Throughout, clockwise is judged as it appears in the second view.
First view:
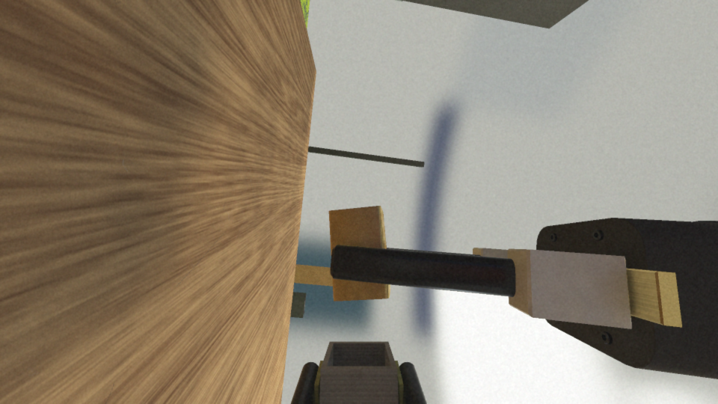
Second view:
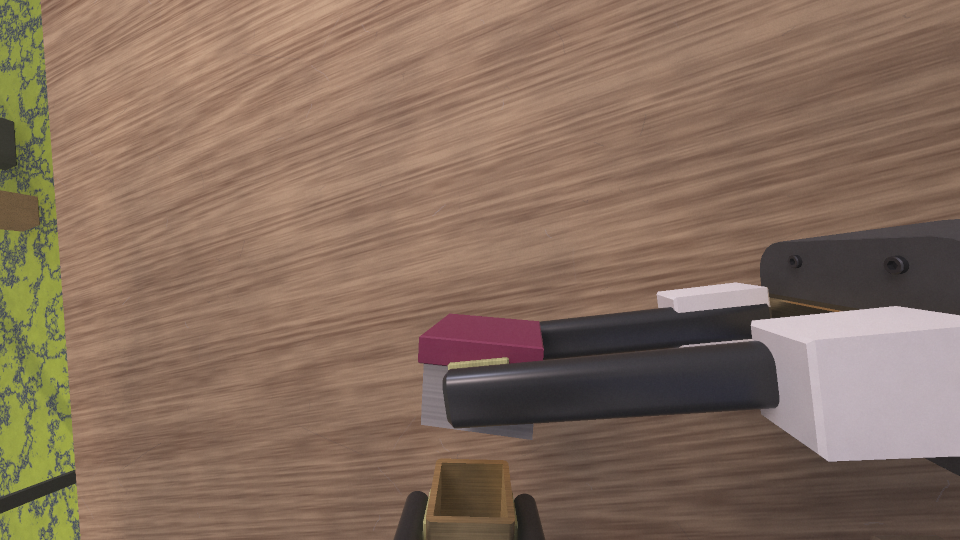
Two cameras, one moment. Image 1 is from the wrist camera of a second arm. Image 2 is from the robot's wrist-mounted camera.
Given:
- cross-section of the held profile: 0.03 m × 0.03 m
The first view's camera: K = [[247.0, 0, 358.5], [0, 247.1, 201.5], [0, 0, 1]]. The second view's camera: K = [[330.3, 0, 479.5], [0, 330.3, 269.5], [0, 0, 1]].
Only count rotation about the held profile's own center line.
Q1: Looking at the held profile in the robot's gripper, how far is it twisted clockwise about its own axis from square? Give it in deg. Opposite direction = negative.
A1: 0
